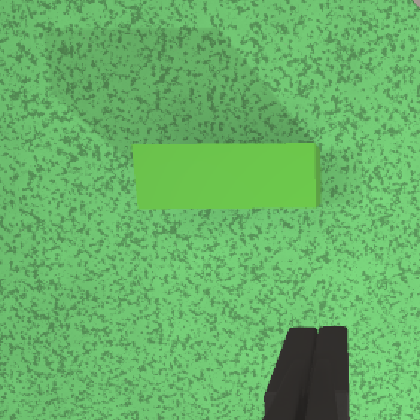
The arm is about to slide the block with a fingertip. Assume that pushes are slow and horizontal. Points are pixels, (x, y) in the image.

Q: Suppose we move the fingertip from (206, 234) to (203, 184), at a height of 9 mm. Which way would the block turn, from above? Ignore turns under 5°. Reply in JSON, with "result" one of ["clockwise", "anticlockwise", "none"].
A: {"result": "clockwise"}
